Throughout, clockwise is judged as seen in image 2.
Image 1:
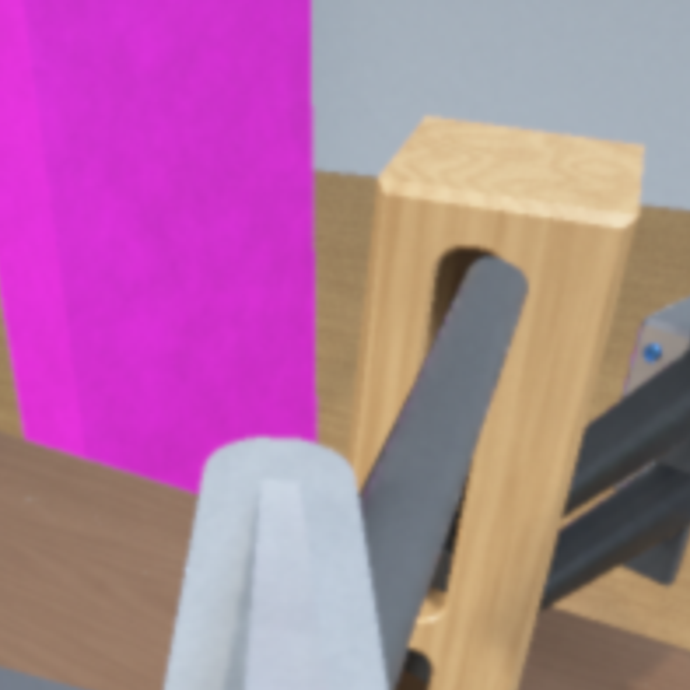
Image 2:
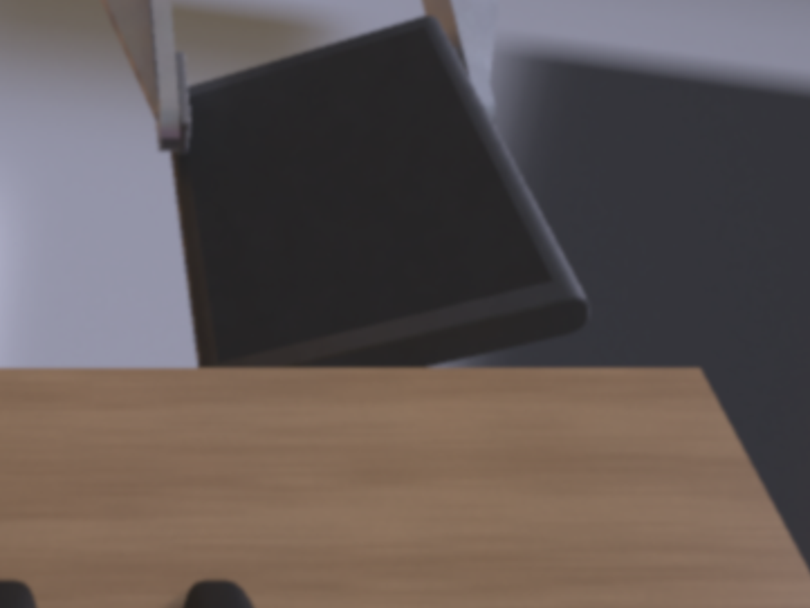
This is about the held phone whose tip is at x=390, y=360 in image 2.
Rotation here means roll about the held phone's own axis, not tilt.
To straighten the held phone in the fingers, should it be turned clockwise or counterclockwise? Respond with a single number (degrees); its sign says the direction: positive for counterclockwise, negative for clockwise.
-18
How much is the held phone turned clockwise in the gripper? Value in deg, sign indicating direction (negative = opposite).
-18
